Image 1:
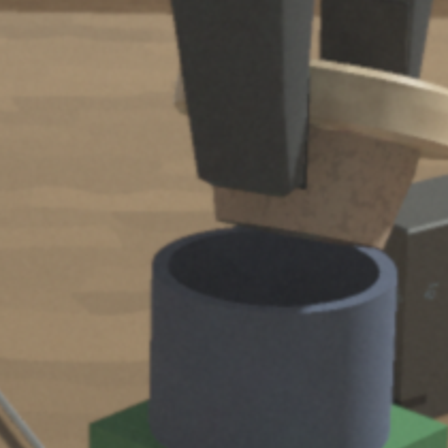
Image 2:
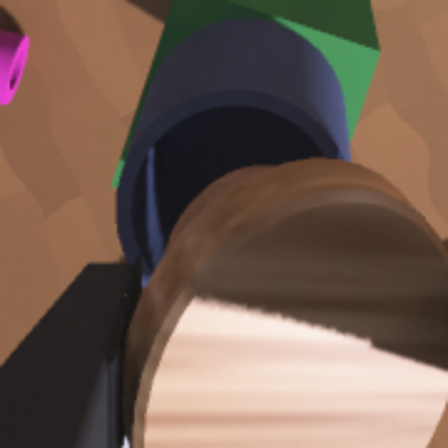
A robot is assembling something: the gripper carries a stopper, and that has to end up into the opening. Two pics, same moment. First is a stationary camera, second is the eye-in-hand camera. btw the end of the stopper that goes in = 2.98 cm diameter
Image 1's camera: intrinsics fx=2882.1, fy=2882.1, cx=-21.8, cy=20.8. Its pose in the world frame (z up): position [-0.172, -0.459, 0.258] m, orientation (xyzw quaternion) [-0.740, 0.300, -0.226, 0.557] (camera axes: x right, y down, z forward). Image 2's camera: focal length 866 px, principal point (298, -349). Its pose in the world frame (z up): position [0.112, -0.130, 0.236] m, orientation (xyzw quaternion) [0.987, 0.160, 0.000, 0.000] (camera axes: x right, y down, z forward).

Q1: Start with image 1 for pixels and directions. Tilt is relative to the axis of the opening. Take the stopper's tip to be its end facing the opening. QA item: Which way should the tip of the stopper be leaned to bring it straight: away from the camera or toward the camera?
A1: The tip should be leaned 22° away from the camera.
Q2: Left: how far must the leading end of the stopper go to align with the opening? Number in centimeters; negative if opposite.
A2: 0.34
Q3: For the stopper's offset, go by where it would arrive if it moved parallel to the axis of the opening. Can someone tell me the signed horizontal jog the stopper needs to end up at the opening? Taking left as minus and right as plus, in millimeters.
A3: -3.4 mm
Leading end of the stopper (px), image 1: (298, 234)
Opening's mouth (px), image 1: (273, 267)
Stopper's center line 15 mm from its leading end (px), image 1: (315, 131)
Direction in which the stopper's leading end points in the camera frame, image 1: [-0.18, 0.98, -0.09]
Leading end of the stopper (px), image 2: (245, 253)
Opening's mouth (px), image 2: (235, 209)
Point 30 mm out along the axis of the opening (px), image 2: (215, 383)
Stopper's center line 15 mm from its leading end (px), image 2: (286, 329)
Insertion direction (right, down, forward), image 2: [0.00, 0.00, 1.00]
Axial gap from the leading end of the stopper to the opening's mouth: 0.49 cm
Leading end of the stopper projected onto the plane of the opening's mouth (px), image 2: (247, 230)
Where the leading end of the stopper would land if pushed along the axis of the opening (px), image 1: (297, 266)
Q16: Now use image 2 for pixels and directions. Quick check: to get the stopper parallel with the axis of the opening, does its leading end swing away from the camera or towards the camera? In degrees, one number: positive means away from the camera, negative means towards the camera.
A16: -3
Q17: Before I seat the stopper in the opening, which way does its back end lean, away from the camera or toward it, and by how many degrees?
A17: Toward the camera, by 3 degrees.
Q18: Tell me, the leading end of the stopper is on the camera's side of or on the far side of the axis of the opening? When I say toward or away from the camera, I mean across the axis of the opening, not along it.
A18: Far side
